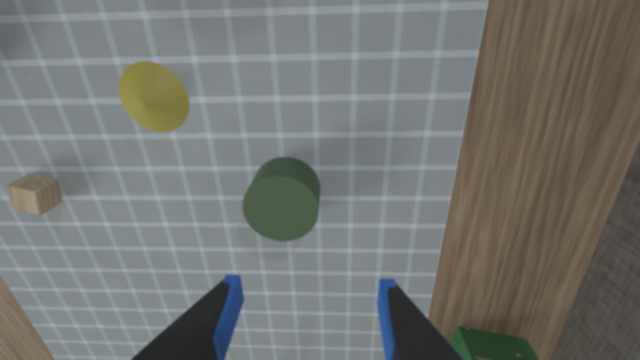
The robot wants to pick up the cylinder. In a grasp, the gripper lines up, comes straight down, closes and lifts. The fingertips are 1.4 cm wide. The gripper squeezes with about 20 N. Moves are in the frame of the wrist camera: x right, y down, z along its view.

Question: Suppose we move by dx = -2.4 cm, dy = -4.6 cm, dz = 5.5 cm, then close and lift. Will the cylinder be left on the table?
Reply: No.

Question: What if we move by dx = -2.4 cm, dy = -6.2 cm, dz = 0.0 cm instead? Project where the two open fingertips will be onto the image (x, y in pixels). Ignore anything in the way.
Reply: [192, 155] and [326, 156]

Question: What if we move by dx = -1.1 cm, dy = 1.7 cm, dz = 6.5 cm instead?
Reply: [250, 279] and [343, 281]

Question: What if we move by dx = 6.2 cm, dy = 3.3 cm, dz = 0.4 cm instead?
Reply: [373, 351] and [506, 356]

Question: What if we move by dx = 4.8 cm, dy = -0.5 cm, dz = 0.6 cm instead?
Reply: [344, 272] and [475, 276]

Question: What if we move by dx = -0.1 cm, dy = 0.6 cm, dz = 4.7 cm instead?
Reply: [260, 270] and [361, 272]

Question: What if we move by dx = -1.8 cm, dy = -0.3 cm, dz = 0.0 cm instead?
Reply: [203, 280] and [338, 283]
